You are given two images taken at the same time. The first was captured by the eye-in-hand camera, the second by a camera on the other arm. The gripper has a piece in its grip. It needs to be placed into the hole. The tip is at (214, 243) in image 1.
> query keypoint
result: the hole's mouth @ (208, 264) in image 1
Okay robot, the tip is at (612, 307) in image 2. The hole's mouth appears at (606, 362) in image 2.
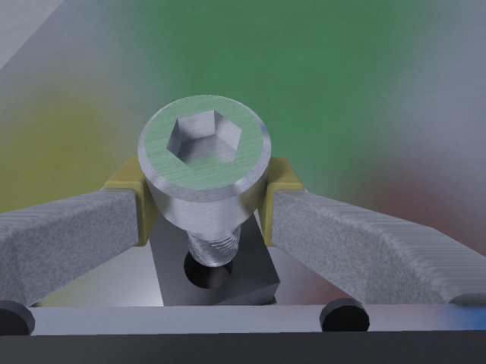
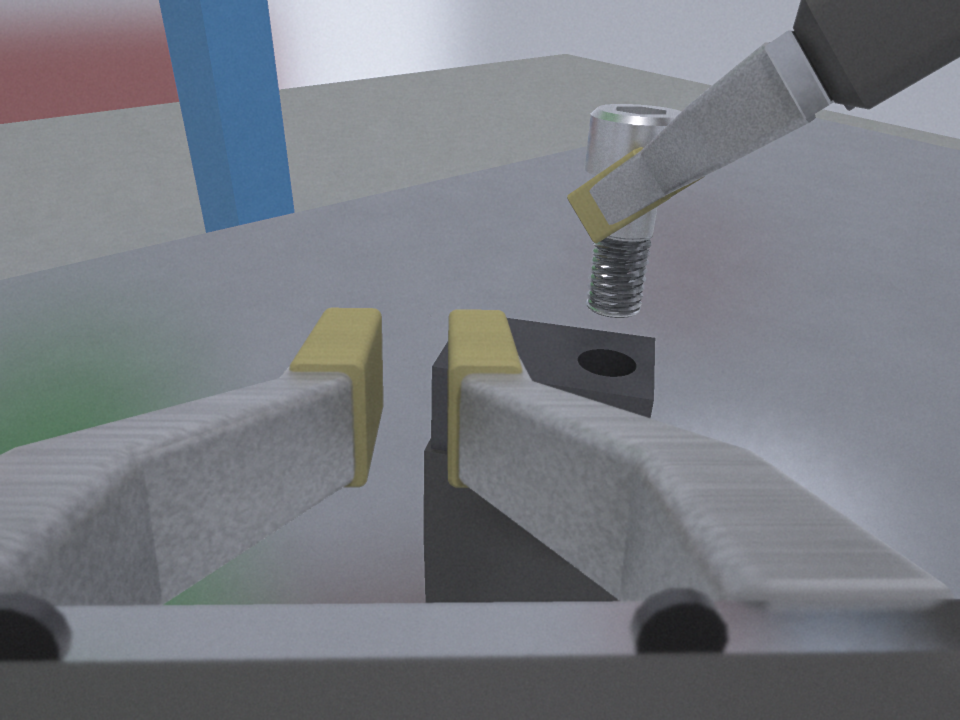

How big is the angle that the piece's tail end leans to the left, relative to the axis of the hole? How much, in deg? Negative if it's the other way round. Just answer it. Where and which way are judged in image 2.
0
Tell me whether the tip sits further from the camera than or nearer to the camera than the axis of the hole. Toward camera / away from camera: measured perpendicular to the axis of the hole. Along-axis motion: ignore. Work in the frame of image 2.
Further
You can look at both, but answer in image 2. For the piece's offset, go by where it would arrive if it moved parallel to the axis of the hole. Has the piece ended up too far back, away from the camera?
Yes
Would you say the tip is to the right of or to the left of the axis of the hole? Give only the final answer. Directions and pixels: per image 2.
Left
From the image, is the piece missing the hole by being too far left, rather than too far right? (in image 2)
Yes
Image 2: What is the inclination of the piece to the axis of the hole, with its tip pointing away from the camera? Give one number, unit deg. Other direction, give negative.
0
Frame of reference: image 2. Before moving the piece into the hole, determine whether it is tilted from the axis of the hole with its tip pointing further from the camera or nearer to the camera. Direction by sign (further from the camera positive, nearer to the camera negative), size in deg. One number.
0
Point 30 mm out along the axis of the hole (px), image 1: (204, 238)
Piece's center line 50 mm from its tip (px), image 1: (208, 177)
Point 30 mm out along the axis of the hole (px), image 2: (618, 286)
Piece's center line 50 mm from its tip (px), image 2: (633, 165)
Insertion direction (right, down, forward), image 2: [-0.04, 0.88, 0.47]
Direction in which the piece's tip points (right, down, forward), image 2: [-0.04, 0.88, 0.47]
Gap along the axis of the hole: 20.4 mm
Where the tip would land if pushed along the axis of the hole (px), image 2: (605, 357)
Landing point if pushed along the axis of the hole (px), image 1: (215, 260)
